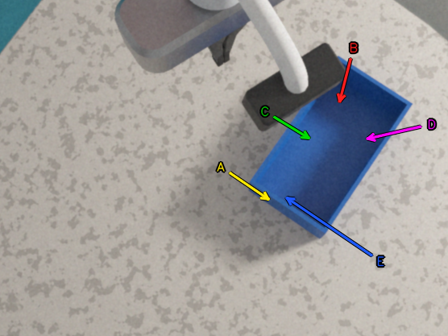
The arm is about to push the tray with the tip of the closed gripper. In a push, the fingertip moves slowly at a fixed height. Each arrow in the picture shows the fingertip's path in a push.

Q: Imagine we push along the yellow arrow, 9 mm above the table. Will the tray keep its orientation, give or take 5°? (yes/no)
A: no

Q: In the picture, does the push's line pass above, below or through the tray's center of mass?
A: Below it

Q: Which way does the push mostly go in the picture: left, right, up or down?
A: right
